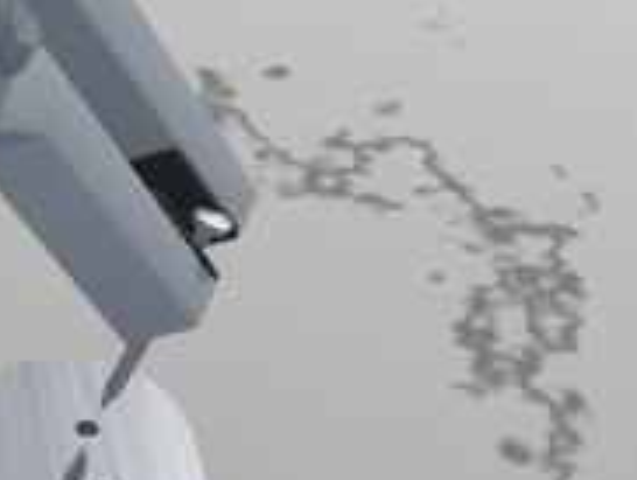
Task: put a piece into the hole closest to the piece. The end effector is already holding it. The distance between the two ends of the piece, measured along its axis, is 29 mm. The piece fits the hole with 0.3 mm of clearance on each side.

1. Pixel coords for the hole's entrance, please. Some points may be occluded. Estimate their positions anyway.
(86, 428)
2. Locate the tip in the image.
(101, 409)
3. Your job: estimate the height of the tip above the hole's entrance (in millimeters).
2.3
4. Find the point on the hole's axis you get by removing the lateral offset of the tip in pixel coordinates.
(88, 413)
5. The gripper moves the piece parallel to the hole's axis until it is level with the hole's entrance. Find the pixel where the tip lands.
(99, 423)
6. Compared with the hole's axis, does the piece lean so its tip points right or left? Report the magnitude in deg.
21° left
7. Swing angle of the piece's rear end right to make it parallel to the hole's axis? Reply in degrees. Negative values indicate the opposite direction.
-21
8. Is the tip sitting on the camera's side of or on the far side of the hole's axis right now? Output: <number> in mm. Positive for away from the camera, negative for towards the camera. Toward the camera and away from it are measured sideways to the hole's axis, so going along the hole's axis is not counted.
1.2
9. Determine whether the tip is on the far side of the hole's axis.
yes
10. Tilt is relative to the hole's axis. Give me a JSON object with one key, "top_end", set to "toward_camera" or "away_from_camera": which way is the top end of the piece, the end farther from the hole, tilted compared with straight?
{"top_end": "away_from_camera"}
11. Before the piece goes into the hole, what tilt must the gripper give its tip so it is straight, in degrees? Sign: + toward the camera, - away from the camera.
-11°
